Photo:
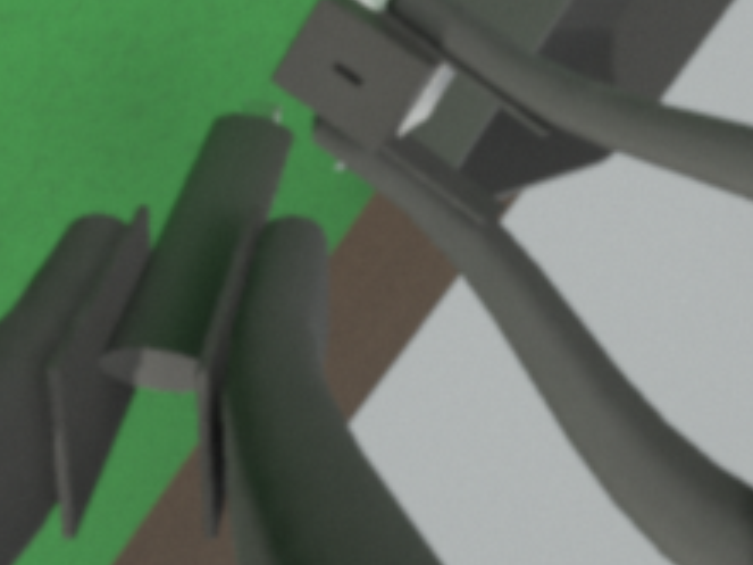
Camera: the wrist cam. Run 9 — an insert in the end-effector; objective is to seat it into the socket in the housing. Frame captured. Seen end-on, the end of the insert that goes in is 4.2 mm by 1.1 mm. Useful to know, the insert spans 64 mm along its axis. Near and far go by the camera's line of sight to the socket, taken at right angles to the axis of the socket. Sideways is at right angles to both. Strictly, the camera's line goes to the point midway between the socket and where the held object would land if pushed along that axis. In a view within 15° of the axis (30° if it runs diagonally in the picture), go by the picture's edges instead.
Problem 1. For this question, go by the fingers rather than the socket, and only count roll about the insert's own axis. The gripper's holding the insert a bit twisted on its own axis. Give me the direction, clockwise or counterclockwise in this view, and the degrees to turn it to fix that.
Counterclockwise, 11°
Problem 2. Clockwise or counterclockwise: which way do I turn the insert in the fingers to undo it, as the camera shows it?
counterclockwise
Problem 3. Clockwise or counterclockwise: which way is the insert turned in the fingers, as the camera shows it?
clockwise
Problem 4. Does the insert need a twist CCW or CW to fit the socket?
It needs a 21° twist CW.
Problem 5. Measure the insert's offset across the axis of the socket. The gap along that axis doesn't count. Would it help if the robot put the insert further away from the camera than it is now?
No
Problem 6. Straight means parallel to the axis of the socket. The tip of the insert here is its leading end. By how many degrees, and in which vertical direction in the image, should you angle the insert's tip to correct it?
12° down
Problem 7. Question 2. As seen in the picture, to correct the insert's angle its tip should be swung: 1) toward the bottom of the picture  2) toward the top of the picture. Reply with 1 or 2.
1
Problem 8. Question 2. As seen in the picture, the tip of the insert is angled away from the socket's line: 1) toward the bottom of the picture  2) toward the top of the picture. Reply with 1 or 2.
2
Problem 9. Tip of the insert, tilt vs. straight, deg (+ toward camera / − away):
-9°
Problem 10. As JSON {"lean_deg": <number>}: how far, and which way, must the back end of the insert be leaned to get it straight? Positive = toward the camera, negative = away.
{"lean_deg": -9}
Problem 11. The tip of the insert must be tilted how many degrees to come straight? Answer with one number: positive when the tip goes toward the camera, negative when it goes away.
+9°
